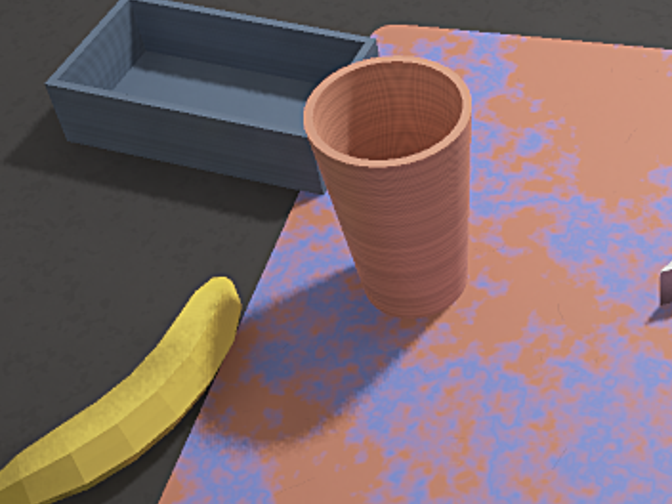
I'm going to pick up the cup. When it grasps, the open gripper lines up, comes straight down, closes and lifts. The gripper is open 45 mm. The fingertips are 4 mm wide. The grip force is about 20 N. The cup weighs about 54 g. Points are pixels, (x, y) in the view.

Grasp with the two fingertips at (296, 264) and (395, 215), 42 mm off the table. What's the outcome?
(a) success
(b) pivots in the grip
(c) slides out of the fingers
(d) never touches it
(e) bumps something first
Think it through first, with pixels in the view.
Way in: clear.
The fingers overlap it by 55 mm from their tips.
Width at the pads: 7 mm
Once gripped, the pads press on it head-on.
Weight: about 54 g
Center of mass: (403, 201), 28 mm horizontally from the middle of where it's gripped
The pads can hold that.
Answer: a
